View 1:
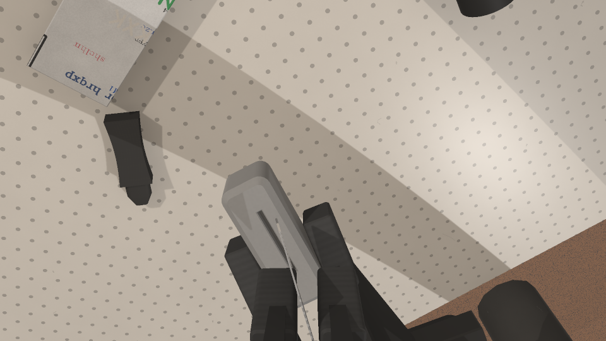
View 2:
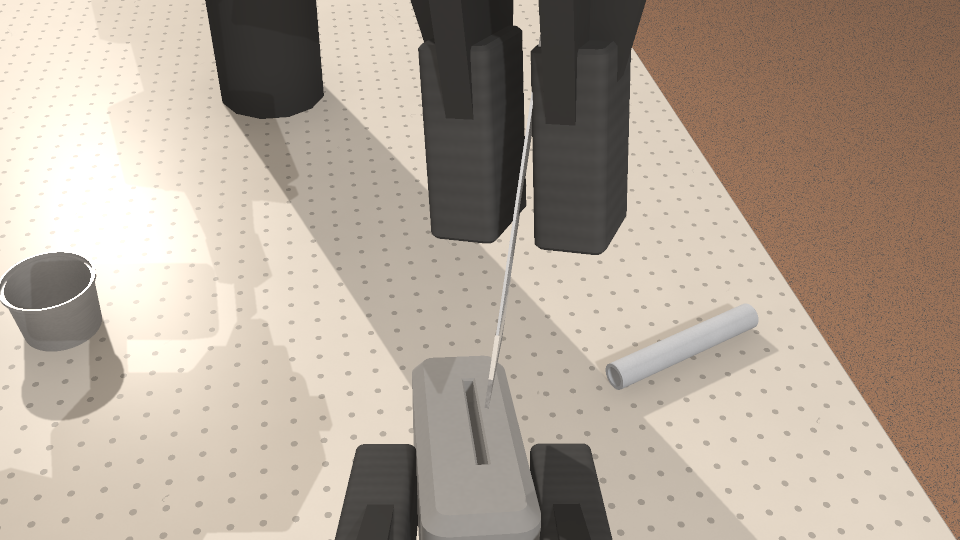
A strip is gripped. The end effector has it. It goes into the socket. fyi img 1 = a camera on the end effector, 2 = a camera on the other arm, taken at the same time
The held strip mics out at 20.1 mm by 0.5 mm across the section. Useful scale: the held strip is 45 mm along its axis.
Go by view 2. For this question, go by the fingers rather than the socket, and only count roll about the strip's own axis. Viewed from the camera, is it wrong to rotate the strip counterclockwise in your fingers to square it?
Yes

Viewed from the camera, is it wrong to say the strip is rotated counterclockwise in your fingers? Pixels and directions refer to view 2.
No

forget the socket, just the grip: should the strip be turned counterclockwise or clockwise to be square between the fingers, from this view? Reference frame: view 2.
clockwise

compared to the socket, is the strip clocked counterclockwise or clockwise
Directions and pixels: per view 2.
clockwise

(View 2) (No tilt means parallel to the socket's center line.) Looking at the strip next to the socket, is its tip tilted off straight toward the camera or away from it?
Its tip is tilted off toward the camera.

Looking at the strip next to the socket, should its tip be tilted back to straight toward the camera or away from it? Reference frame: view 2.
Its tip should be tilted back away from the camera.

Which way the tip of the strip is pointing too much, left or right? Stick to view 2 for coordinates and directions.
It points too much to the left.

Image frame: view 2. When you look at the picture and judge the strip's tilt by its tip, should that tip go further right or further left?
The tip should go further right.

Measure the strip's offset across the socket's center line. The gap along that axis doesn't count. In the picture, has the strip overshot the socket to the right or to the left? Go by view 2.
It has overshot to the right.
